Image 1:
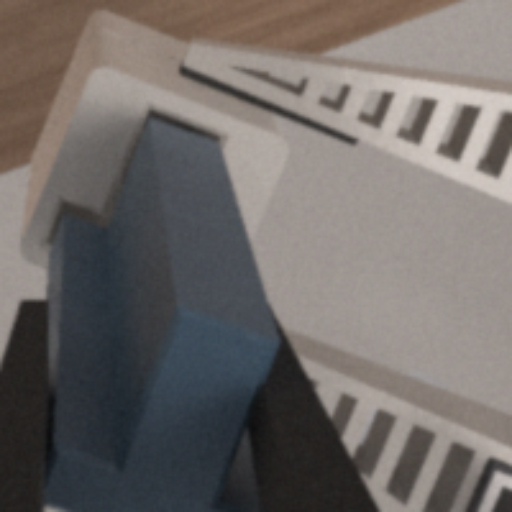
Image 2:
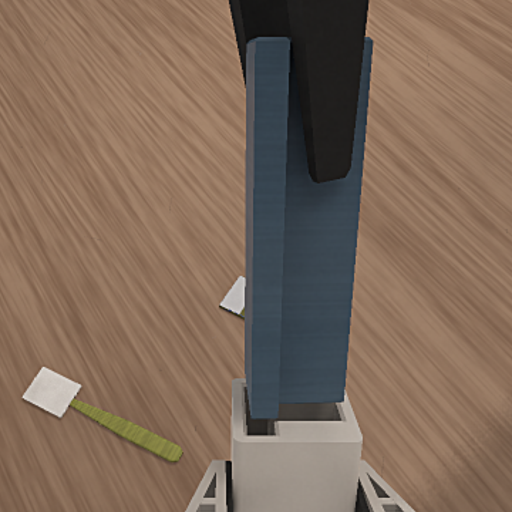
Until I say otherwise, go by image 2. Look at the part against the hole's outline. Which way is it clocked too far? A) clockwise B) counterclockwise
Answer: B

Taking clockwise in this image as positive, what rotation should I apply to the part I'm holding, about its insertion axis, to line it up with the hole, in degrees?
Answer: +2°
